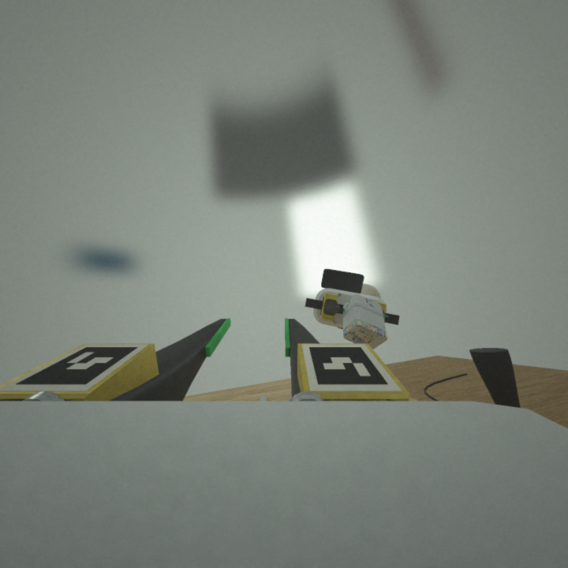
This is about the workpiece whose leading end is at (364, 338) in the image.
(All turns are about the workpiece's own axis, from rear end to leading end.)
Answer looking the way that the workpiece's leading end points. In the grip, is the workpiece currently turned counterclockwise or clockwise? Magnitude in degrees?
Counterclockwise, 18.7 degrees
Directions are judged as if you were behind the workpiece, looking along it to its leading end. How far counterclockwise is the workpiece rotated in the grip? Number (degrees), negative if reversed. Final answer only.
18.7
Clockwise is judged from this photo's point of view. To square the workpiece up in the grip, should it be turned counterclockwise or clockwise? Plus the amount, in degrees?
Counterclockwise, 18.7 degrees
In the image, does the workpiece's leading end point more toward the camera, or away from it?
Toward
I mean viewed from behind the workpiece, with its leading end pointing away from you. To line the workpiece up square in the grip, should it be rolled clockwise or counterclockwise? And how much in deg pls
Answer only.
Clockwise, 18.7 degrees
